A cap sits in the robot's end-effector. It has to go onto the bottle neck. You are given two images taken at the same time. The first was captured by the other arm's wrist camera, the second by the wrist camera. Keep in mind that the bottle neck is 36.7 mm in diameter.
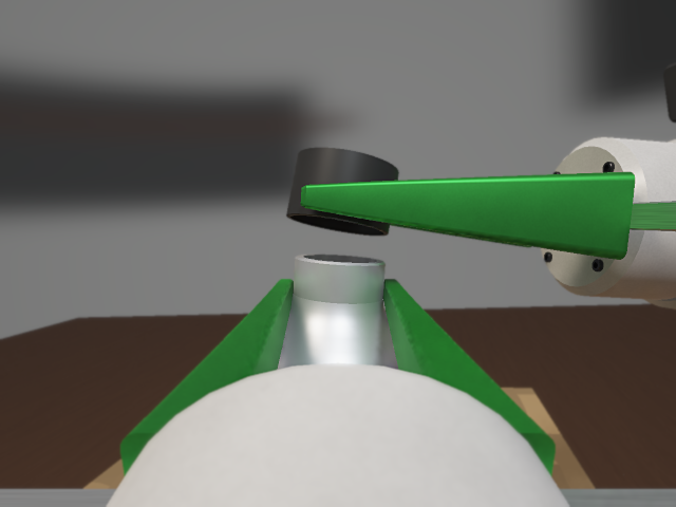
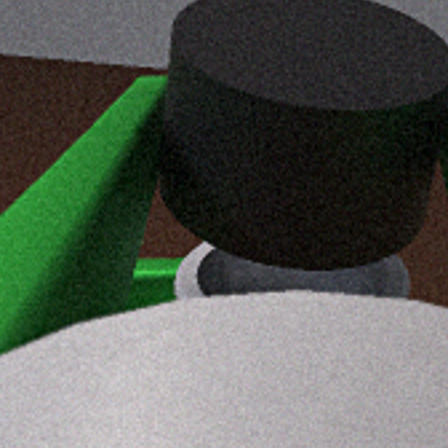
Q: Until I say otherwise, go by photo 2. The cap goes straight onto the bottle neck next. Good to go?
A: No. Tilt the cap's rear end 6.9° left and 7.3° farther from the camera, pivoting on its leading end. Move the cap 2 mm closer to the camera. Then slide it straight on.
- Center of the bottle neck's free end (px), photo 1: (340, 258)
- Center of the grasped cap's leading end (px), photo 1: (337, 226)
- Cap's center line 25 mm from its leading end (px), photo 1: (347, 165)
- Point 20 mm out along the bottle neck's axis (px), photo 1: (343, 209)
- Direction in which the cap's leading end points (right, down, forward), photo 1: [-0.18, 0.98, -0.05]
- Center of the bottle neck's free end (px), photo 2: (292, 271)
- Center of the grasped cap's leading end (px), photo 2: (293, 188)
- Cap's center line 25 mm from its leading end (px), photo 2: (314, 42)
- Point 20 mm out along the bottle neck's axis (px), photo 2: (292, 152)
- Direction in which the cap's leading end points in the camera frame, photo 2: [-0.12, 0.91, 0.38]
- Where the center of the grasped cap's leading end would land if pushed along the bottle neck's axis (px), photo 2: (292, 265)
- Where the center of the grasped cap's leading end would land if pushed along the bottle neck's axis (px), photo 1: (335, 258)

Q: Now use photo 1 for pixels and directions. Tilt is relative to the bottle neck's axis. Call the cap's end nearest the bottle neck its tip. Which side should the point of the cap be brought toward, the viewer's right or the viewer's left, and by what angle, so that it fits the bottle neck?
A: The viewer's right, 6.7°

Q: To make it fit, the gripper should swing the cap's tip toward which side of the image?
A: Right
